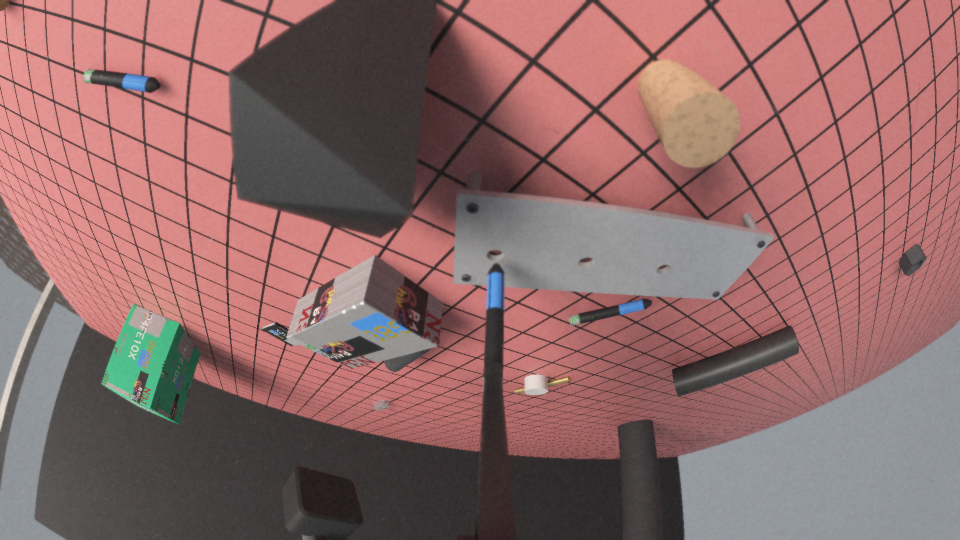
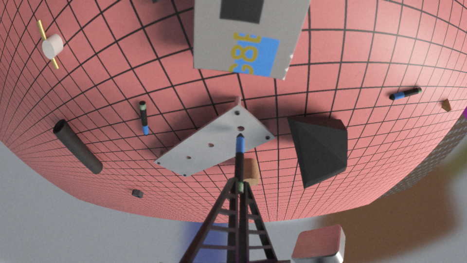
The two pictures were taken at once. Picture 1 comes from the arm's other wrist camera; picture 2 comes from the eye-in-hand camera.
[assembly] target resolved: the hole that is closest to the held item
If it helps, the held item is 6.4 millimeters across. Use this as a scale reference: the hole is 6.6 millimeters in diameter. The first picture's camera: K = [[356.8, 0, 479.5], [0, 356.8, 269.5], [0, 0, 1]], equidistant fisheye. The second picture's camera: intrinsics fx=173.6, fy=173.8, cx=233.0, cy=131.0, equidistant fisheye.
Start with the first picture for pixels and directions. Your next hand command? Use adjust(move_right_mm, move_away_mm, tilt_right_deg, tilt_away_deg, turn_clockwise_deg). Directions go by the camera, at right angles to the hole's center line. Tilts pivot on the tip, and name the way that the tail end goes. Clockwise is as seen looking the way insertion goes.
adjust(-0.5, 0.4, 1, -3, 0)
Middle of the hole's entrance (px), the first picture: (495, 255)
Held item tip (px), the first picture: (496, 264)
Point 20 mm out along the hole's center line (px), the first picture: (494, 298)
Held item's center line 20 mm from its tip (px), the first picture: (495, 311)
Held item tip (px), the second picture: (240, 133)
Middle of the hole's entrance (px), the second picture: (240, 128)
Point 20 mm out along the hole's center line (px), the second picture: (240, 148)
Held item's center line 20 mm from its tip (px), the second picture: (239, 154)
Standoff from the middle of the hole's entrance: 5.0 mm
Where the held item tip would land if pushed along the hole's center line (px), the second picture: (240, 129)
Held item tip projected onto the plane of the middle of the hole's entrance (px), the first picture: (496, 254)
